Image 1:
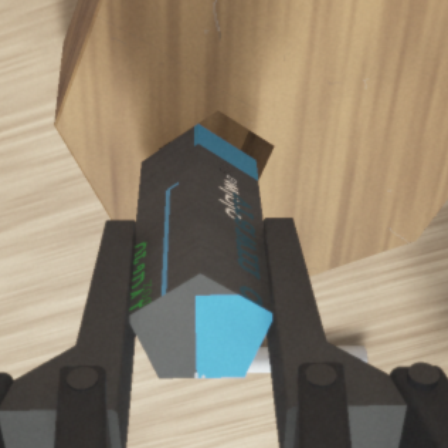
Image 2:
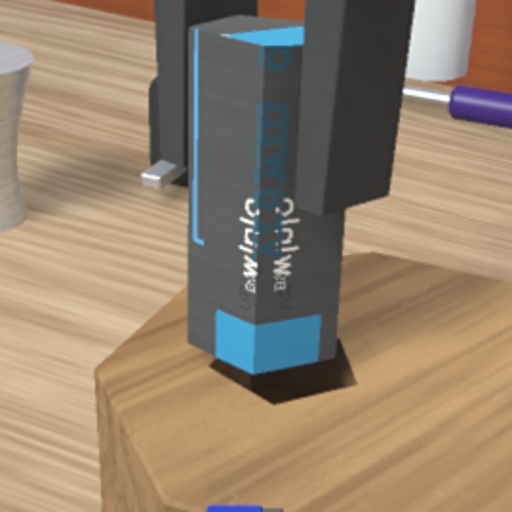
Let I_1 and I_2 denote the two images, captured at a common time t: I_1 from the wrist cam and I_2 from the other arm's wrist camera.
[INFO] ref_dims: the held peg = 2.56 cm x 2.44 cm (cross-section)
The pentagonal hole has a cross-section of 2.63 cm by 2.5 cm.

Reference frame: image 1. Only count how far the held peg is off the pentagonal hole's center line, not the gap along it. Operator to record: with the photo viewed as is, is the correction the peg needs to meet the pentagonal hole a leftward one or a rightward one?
Rightward

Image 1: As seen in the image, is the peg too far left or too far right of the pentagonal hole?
Too far left

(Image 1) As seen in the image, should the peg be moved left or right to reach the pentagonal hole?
Right

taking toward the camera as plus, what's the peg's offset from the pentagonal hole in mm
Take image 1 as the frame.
-0.8 mm

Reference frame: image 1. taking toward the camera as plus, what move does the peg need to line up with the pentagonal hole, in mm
+0.8 mm

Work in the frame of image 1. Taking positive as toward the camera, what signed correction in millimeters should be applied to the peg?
+0.8 mm

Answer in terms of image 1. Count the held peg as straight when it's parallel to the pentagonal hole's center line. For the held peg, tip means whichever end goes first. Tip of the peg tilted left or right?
Right

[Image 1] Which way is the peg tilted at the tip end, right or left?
Right

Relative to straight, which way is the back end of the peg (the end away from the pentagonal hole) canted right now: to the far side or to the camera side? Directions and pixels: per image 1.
Camera side

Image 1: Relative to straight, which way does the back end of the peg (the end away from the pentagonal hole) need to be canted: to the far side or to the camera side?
Far side

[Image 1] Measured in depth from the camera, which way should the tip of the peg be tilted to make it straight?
Toward the camera
